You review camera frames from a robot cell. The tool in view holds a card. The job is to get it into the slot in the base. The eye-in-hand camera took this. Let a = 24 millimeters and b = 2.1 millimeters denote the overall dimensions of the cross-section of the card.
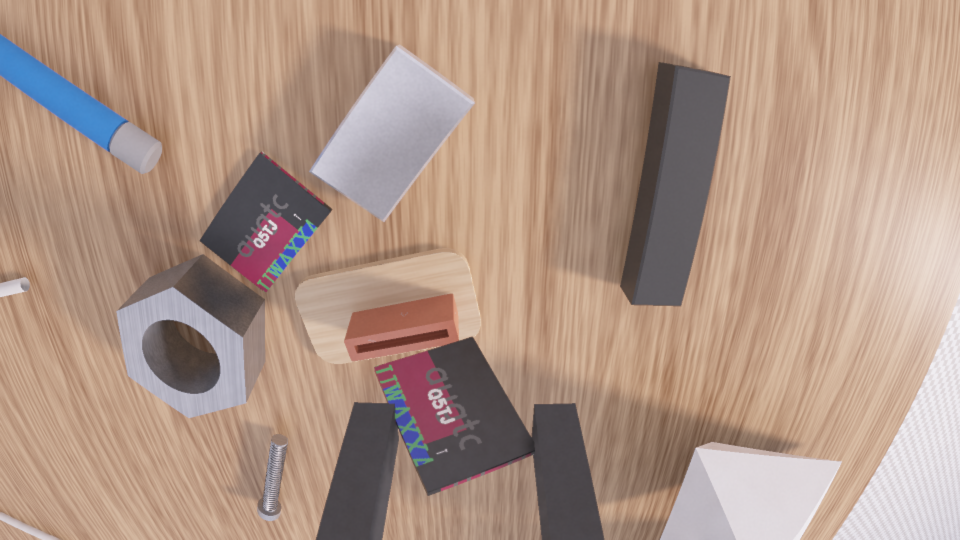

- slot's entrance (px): [400, 341]
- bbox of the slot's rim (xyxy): [353, 328, 449, 353]
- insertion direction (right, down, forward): [-0.06, -0.44, 0.90]
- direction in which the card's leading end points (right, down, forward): [-0.42, -0.65, 0.63]
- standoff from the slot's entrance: 12.3 mm
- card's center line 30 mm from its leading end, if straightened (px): [419, 447]
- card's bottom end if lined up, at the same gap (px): [397, 370]
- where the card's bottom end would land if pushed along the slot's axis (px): [426, 324]

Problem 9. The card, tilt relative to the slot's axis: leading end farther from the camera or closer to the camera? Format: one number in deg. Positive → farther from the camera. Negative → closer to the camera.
-16

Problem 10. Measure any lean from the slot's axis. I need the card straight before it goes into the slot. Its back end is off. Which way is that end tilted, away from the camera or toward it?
Away from the camera.

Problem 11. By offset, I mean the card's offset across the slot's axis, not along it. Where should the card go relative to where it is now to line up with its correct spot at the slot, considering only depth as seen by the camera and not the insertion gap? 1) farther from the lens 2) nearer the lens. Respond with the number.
1

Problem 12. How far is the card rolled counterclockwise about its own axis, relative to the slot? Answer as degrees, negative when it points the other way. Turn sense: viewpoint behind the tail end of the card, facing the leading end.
-10

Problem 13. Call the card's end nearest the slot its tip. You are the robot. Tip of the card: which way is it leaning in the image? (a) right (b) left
b

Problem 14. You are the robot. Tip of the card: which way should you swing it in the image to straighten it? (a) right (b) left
a
